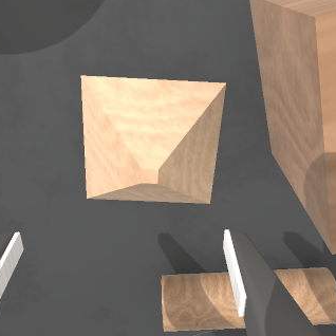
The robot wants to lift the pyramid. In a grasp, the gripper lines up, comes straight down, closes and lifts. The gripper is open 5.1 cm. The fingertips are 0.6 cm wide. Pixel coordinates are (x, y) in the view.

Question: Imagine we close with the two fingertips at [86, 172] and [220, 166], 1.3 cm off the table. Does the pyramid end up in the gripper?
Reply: No
